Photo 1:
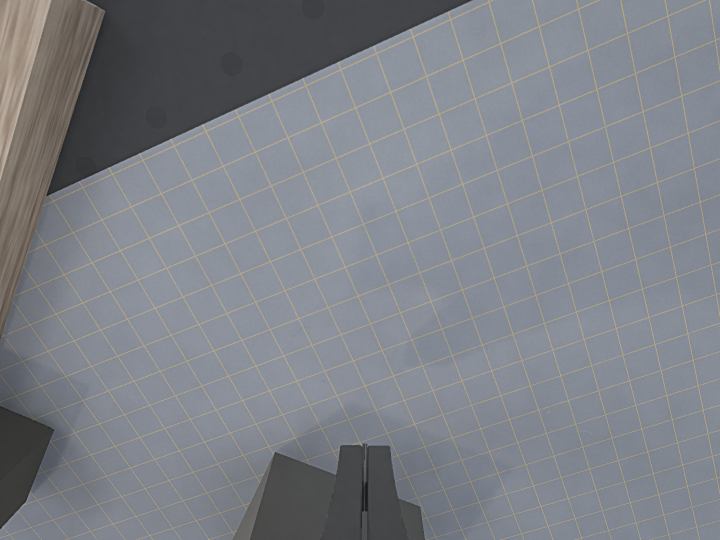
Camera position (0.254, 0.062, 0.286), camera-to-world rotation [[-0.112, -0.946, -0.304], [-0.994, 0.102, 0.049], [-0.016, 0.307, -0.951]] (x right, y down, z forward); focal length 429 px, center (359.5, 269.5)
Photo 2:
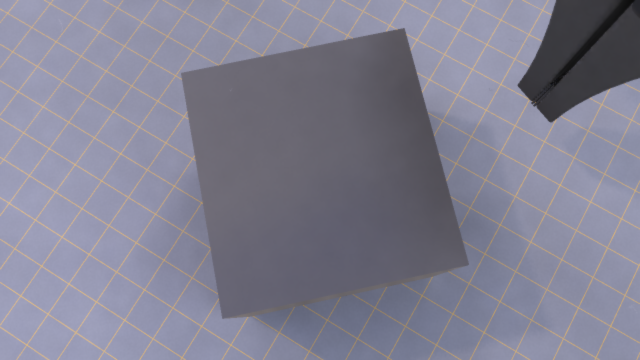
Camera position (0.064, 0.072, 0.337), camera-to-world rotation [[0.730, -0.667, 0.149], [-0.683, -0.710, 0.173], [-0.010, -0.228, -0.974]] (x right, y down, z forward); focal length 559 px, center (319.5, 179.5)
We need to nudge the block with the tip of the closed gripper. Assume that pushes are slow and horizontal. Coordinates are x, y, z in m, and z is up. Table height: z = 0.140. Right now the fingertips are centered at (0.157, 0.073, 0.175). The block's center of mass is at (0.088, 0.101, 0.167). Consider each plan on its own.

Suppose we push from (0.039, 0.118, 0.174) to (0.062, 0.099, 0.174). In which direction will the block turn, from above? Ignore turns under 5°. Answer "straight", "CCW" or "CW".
CCW

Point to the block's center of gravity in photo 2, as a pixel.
(319, 186)

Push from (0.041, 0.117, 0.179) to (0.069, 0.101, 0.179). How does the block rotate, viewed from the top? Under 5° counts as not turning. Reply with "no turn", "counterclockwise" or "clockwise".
counterclockwise

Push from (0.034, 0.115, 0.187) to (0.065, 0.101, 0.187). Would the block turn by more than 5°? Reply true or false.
true

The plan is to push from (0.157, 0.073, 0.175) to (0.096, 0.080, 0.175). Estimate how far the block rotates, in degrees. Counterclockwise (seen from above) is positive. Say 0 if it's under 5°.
-17

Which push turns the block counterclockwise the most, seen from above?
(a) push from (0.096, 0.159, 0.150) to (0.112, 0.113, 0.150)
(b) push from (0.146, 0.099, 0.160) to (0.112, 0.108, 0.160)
(b)

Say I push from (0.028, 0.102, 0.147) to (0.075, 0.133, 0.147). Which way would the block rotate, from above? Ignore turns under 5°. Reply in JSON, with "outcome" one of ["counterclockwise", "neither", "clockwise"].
{"outcome": "clockwise"}

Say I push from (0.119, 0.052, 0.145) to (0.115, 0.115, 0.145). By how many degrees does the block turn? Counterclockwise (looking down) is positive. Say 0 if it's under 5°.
25

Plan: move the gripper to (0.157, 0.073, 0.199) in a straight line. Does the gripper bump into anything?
No.
